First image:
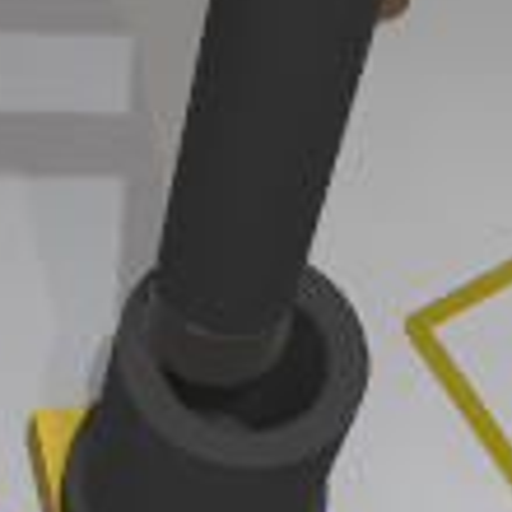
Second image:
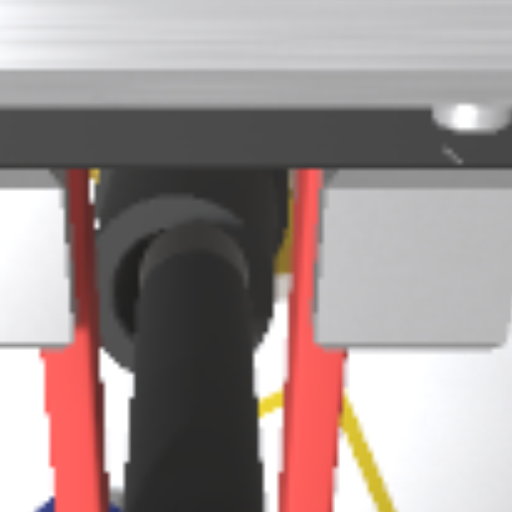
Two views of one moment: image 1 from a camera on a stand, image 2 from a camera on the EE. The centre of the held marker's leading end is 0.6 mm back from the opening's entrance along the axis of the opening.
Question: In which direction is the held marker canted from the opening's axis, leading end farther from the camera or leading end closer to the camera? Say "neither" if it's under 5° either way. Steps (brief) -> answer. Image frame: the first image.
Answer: Leading end at (213, 329)
50 mm back along its center line: (282, 52)
If it were straight, that would be at (297, 75)
The difference has a component of 18.2 px farther from the camera
At about 8.32 px/mm, that's 18.2 / 8.32 = 2.2 mm
Its rear end leans asin(2.2 / 50) = 3° that way, so its leading end points closer to the camera
So: neither

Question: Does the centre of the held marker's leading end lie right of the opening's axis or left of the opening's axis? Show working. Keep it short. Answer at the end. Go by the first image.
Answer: Leading end at (213, 329), opening at (244, 351)
Gap along the axis ≈ 0.6 mm
Pushed straight in, it lands at (213, 332)
Its miss has a component of 35.4 px left
Scale that way ≈ 8.89 px/mm
Offset = 35.4 / 8.89 = 4.0 mm
So: Left

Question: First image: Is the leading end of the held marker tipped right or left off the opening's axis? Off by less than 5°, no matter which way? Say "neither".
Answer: neither
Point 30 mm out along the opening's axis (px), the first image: (293, 211)
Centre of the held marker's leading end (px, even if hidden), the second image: (193, 276)
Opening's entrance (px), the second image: (178, 297)
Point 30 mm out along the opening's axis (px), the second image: (164, 396)
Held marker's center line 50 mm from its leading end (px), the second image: (193, 445)
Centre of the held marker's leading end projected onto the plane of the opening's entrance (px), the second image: (194, 274)
